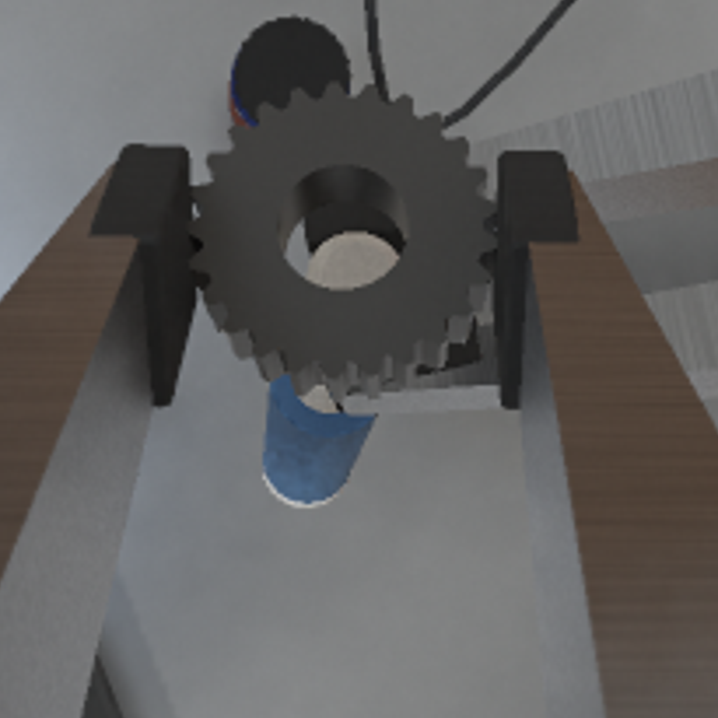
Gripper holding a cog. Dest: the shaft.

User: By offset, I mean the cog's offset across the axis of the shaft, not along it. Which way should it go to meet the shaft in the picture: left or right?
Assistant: Right
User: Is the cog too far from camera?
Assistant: No
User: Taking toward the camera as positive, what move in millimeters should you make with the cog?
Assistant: -6.3 mm
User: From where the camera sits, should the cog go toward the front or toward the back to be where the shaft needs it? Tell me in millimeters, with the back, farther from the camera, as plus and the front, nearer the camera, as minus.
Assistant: +6.3 mm
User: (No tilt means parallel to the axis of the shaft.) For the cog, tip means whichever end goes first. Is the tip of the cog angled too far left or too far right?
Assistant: Too far right
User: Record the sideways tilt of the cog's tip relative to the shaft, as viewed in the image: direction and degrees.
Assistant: Right, 6°
